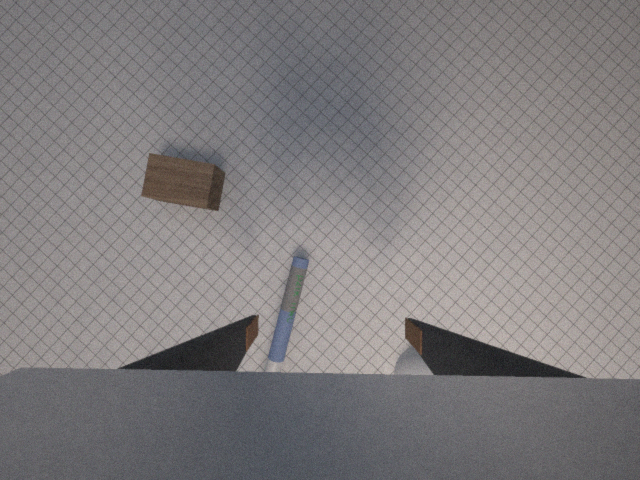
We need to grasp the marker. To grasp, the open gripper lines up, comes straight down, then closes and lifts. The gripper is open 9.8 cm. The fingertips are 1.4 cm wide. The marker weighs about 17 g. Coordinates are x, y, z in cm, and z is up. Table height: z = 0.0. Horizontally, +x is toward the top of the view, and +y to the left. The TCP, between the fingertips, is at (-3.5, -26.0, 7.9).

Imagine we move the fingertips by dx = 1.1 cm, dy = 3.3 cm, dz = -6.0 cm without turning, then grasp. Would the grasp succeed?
No.

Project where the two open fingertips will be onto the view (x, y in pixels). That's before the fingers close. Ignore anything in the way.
(239, 290) and (345, 292)

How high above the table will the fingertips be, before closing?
1.9 cm

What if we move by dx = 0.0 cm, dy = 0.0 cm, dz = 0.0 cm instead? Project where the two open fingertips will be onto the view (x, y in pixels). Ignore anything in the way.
(258, 324) and (404, 326)

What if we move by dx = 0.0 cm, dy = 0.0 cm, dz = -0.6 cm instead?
(261, 321) and (401, 324)
